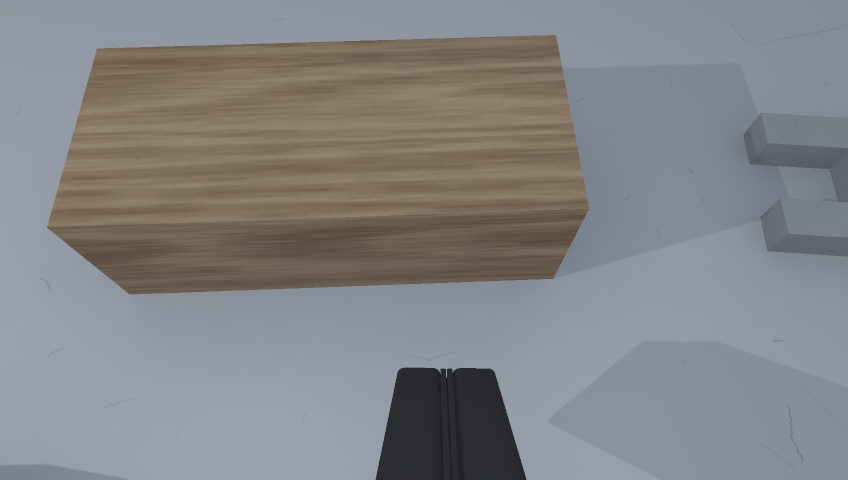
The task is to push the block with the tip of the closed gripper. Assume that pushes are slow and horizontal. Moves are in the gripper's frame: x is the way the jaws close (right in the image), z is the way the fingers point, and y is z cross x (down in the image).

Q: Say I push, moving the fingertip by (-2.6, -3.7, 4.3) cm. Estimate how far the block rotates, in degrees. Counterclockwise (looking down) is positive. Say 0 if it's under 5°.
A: 0

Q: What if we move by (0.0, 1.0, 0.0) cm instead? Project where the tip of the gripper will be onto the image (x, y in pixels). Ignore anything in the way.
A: (444, 449)
